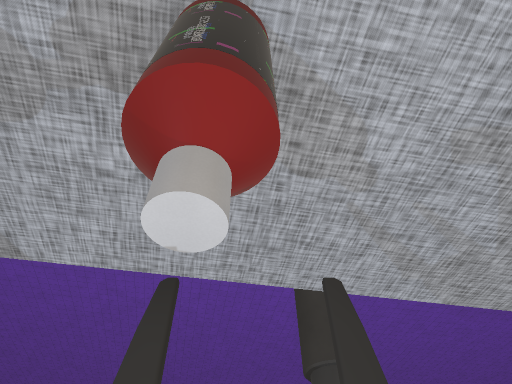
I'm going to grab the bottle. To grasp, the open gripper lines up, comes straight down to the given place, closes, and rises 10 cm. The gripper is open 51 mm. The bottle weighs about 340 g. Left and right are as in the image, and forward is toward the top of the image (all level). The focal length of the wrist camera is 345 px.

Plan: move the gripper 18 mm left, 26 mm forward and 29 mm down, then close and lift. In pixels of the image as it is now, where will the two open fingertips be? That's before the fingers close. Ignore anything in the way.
(132, 172) and (269, 172)

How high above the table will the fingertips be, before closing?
143 mm

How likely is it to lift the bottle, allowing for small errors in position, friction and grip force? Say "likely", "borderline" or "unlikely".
likely
